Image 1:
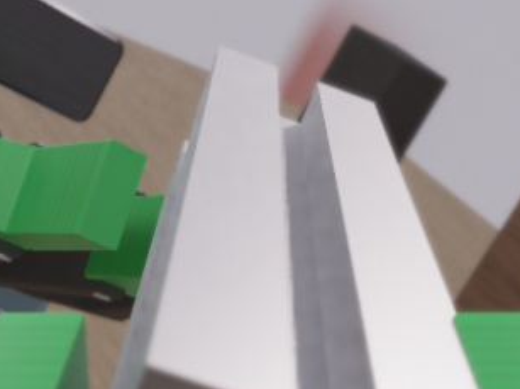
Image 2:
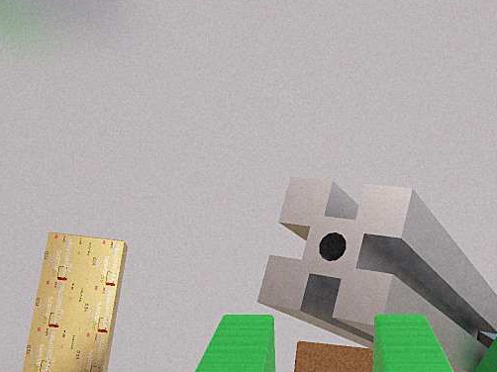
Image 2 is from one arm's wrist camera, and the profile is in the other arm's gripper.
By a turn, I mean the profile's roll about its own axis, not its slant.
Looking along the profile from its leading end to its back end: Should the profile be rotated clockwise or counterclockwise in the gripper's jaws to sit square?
Clockwise

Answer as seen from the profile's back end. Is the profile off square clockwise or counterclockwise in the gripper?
Clockwise
